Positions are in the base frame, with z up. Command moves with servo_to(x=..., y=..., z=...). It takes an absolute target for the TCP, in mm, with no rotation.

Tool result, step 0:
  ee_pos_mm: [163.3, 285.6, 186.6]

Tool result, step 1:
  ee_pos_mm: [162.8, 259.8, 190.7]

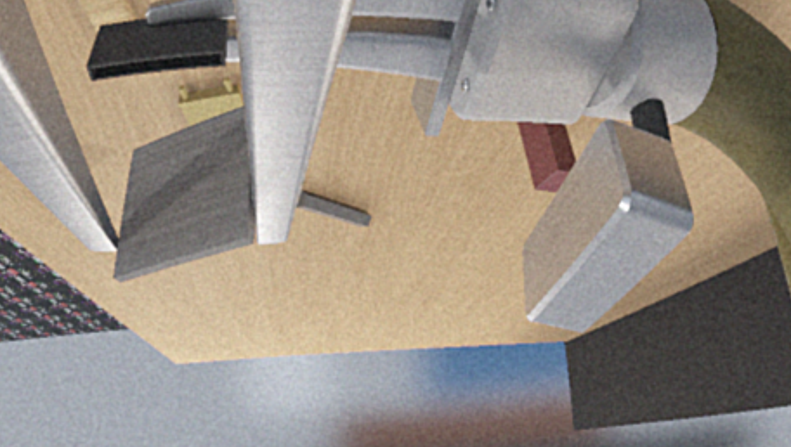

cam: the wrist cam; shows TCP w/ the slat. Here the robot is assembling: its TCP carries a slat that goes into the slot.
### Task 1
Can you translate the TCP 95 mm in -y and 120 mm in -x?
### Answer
servo_to(x=42.8, y=164.8, z=190.7)
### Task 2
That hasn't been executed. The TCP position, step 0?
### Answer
[163.3, 285.6, 186.6]
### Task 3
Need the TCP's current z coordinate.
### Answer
190.7
